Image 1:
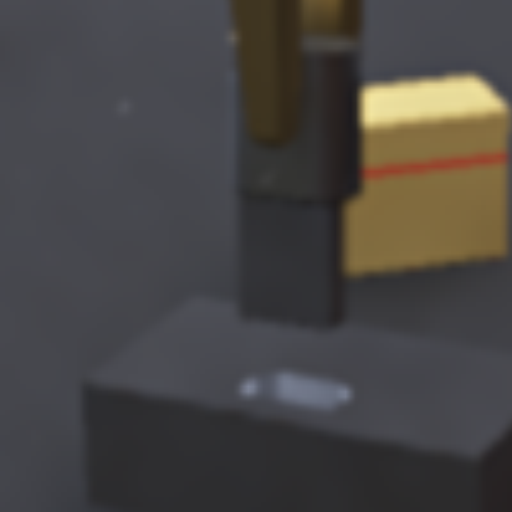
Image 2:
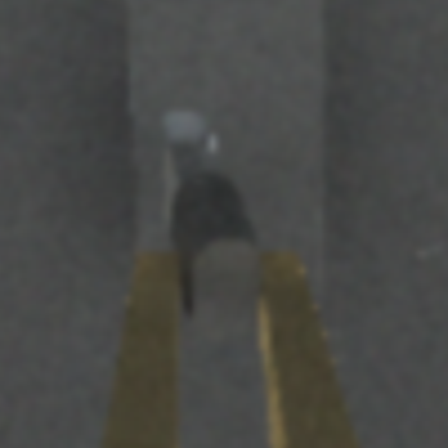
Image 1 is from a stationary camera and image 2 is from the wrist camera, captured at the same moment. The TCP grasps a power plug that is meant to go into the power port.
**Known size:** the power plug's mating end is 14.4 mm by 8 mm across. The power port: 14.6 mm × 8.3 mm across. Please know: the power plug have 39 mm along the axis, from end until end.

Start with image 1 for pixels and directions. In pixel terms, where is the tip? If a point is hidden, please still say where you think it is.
(296, 318)

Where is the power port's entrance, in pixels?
(297, 389)

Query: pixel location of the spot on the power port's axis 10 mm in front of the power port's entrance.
(296, 324)

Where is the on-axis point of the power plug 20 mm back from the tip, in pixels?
(296, 178)

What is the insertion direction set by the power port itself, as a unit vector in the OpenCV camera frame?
[-0.01, 0.88, 0.48]

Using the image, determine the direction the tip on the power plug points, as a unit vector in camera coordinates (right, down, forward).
[-0.02, 0.94, 0.35]

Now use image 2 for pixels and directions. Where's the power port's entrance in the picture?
(188, 149)

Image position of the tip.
(189, 178)

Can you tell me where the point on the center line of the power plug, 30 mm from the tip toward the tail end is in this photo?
(217, 261)

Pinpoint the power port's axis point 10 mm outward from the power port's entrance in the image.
(189, 175)

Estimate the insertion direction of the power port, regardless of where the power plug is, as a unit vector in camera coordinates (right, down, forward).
[0.00, -0.31, 0.95]

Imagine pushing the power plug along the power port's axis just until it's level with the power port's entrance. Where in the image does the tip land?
(188, 150)

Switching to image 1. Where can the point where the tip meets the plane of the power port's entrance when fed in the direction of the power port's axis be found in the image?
(297, 389)

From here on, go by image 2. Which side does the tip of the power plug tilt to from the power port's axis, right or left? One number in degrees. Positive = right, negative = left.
-7.5

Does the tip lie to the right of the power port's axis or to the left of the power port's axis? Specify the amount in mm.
0.0 mm

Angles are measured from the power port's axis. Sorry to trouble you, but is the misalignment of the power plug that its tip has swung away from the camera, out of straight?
Yes

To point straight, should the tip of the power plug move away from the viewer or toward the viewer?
toward

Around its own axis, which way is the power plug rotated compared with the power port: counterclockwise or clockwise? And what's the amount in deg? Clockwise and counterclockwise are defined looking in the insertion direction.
Clockwise, 1.5°

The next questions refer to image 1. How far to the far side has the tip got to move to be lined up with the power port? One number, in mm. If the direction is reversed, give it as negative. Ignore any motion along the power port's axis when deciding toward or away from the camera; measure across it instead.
0.0
